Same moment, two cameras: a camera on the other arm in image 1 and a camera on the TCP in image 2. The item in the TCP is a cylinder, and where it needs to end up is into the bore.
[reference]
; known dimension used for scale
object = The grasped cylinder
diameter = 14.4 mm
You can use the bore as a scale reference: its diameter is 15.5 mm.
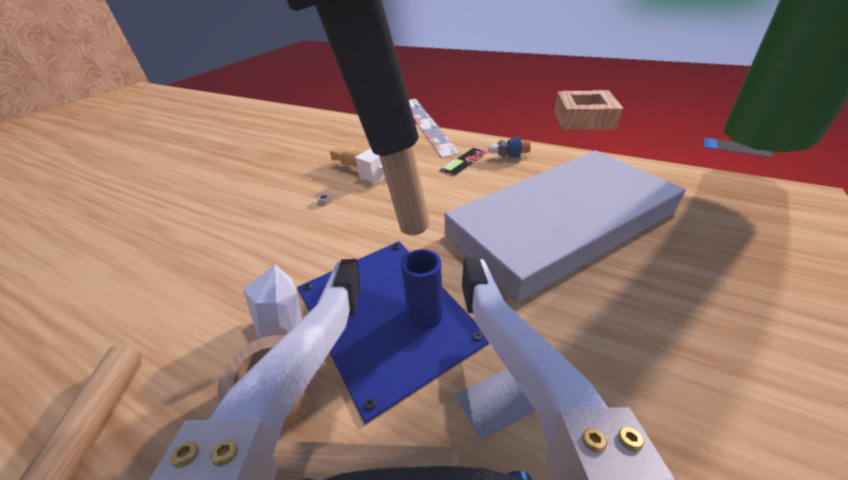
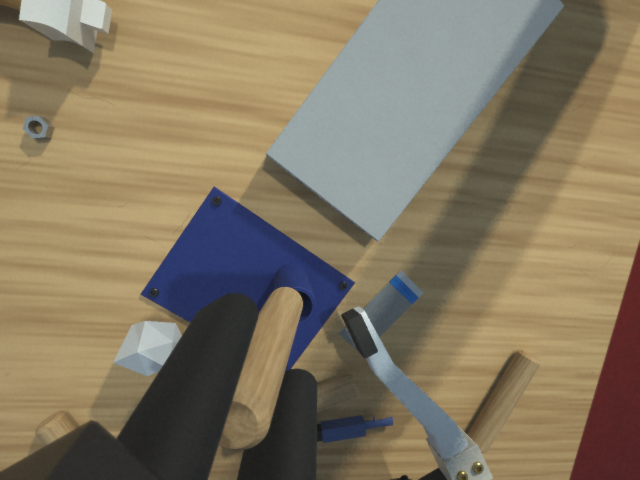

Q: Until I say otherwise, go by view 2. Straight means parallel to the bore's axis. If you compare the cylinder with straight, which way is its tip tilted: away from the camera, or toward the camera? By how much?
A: Away from the camera, 4.4 degrees
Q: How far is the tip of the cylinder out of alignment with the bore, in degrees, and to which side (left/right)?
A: 10.0 degrees, right
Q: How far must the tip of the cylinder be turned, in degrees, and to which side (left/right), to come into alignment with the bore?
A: 10.0 degrees, left
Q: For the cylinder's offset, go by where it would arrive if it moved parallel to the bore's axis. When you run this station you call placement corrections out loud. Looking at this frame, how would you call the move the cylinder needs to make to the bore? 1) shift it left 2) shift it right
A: 2
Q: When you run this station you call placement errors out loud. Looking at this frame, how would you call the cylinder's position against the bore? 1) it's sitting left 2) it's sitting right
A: 1
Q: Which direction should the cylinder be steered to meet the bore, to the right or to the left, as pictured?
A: It should be steered to the right.
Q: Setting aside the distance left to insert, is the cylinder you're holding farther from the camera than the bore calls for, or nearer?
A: Nearer
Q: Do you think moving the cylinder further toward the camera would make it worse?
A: Yes
